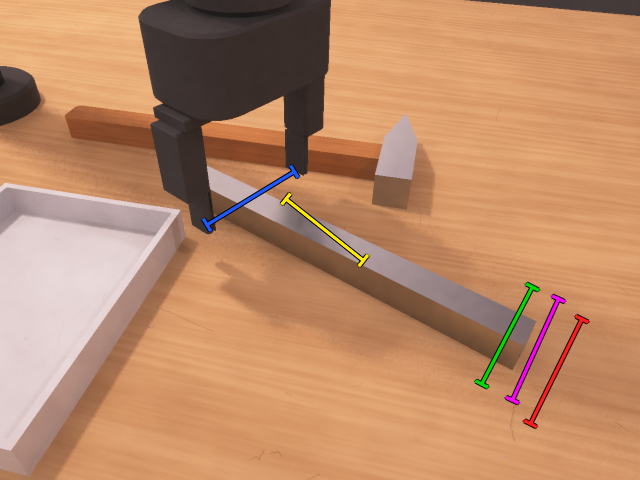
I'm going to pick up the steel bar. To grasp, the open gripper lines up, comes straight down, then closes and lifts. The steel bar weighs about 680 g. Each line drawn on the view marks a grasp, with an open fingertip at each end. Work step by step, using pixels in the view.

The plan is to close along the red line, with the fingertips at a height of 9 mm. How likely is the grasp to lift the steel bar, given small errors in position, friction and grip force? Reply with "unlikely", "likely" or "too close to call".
Open fingertips: (530, 423) and (581, 319)
Way in: clear.
Between the pads: nothing. They close 9 mm to the side of it.
Answer: unlikely
